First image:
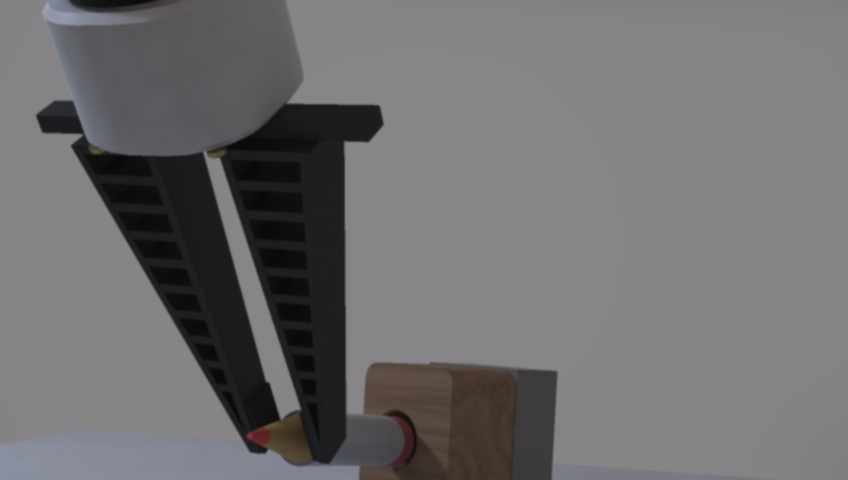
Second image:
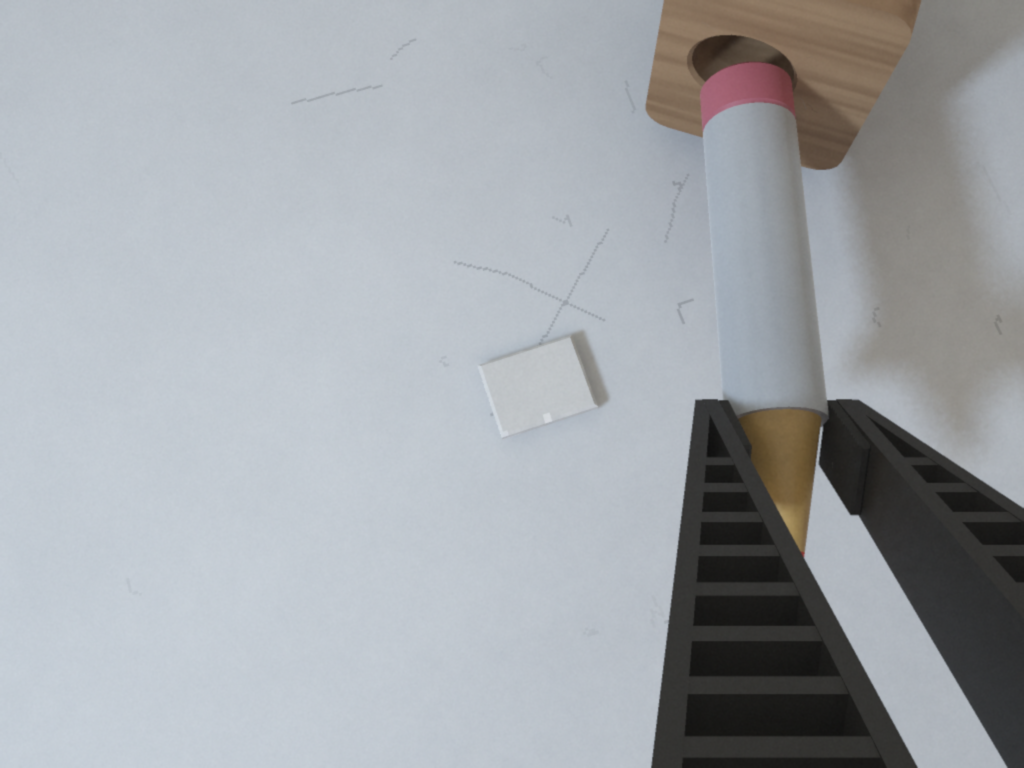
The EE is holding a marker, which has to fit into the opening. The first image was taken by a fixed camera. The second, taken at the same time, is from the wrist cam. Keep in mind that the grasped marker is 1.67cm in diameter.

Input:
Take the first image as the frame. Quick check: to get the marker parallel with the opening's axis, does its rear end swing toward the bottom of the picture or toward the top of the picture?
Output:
down
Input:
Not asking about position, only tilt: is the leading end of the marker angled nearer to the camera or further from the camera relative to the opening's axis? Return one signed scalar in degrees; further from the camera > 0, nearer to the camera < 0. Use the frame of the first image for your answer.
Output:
20
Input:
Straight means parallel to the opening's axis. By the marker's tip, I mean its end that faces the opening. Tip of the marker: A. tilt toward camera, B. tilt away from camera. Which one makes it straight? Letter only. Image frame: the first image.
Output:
A
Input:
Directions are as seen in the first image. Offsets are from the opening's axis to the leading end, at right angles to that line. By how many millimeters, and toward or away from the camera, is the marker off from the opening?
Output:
1 mm toward the camera.
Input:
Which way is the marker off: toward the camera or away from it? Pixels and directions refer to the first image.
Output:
Toward the camera, 1 mm.
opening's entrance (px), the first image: [395, 439]
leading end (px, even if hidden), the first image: [393, 441]
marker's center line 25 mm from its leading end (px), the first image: [361, 440]
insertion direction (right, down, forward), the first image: [0.68, 0.10, 0.73]
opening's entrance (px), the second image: [741, 71]
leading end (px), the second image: [745, 86]
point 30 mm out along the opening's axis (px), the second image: [695, 210]
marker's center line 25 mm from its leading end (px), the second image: [756, 204]
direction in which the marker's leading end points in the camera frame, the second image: [0.00, -0.94, 0.35]
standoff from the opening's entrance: 3 mm
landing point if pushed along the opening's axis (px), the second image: [748, 74]
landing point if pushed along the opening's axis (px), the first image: [398, 440]
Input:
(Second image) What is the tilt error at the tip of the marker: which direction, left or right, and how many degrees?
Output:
Left, 19°
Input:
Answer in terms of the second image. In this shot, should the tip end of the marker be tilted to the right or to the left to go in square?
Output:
It should be tilted to the right.
